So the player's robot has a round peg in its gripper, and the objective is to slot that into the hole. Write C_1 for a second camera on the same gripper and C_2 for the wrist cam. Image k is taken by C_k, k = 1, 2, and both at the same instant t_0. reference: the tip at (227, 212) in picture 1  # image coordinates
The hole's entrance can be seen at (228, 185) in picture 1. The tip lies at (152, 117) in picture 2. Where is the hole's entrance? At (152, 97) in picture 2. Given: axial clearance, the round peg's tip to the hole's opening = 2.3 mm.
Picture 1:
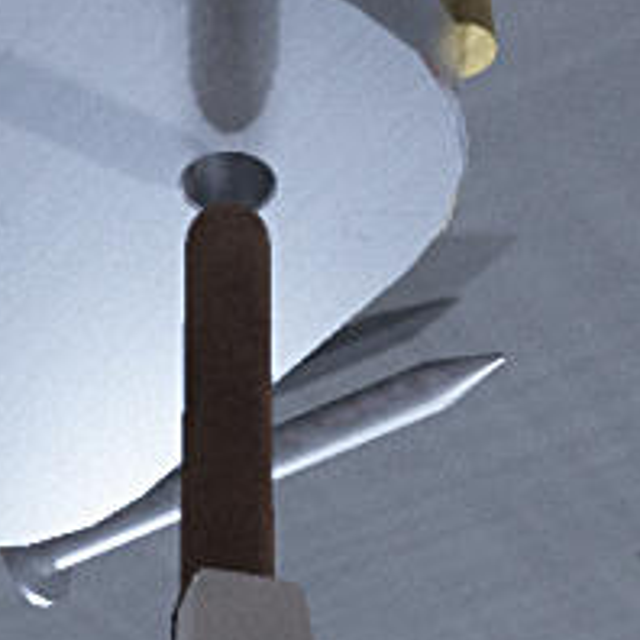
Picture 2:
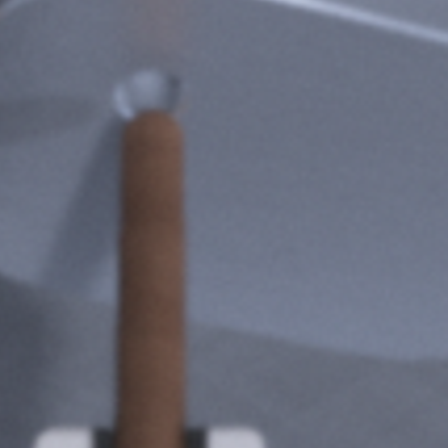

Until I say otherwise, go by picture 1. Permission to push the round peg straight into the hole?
Yes. It's lined up and straight, so guide it straight in.
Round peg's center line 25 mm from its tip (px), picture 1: (226, 531)
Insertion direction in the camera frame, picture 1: [0.01, -0.78, 0.63]
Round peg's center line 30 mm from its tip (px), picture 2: (150, 408)
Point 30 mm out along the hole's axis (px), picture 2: (149, 383)
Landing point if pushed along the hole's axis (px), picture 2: (152, 97)
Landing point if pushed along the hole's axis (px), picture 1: (227, 185)
